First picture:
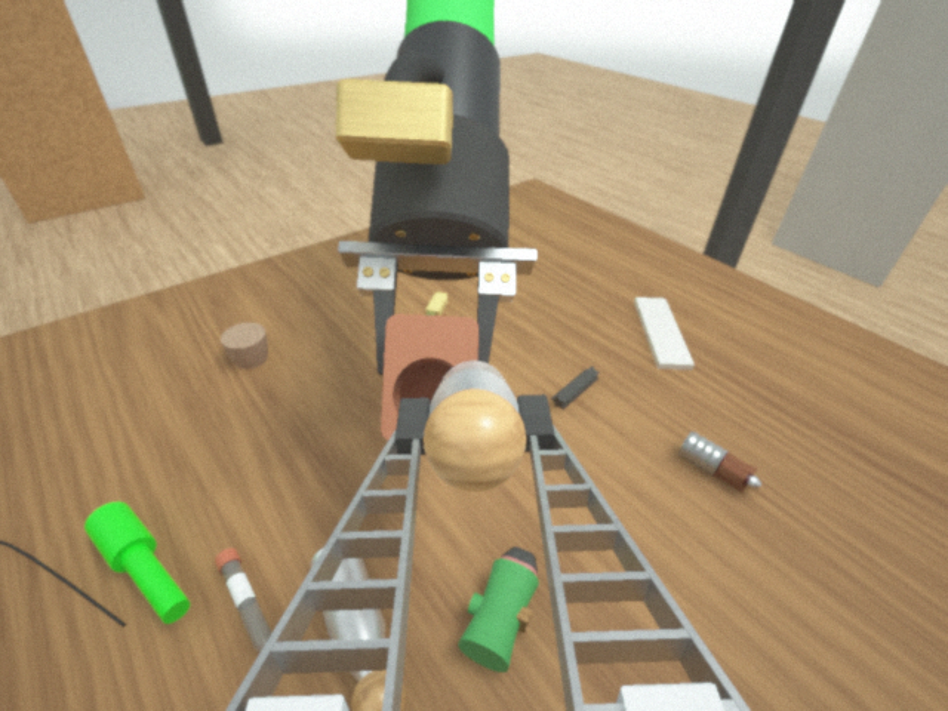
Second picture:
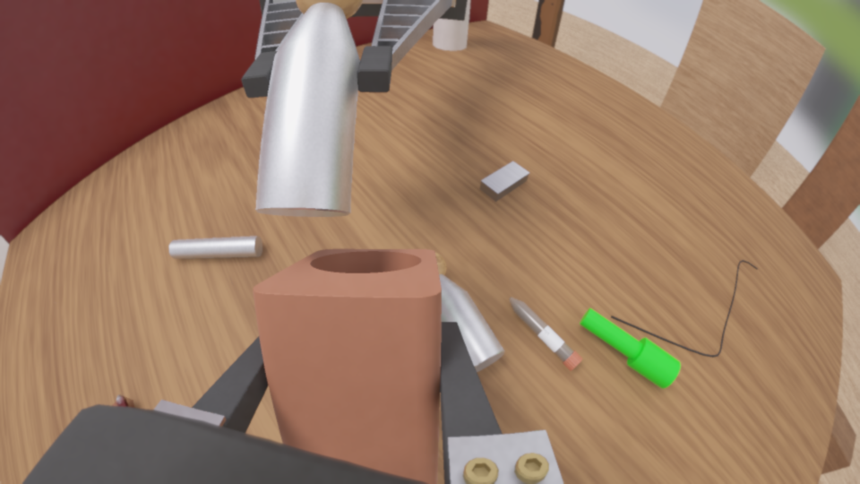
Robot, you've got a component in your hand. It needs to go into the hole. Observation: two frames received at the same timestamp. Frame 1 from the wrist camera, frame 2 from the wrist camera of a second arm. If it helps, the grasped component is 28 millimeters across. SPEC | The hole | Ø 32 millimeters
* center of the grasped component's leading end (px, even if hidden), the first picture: (473, 394)
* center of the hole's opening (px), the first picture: (429, 394)
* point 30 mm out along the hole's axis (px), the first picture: (425, 394)
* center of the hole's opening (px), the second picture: (365, 260)
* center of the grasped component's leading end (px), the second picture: (303, 213)
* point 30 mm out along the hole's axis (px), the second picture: (364, 154)
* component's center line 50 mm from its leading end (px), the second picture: (317, 59)
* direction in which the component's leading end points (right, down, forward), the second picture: [-0.02, 1.00, 0.01]
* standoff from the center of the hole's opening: 13.7 mm
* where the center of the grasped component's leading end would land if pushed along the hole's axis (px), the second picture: (305, 260)
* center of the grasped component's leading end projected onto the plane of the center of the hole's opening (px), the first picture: (472, 395)
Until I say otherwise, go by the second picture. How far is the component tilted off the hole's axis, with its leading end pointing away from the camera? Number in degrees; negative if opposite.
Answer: -7
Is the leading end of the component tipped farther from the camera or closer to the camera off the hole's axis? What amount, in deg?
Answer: closer, 7°
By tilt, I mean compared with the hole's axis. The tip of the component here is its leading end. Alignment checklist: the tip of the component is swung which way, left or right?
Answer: left
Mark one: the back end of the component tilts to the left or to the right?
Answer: right
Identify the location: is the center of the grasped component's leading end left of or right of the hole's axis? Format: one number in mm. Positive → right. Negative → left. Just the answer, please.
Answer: -17.8
